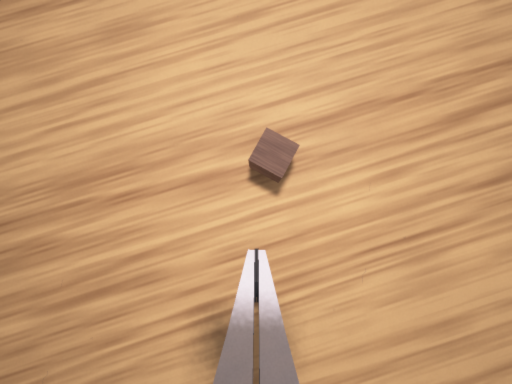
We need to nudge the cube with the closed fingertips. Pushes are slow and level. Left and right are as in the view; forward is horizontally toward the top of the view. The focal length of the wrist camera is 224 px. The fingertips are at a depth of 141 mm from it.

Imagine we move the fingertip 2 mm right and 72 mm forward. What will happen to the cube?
It slides, and turns clockwise by about 45° (seen from above).

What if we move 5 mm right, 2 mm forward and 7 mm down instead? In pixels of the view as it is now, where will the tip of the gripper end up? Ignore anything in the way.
[264, 253]
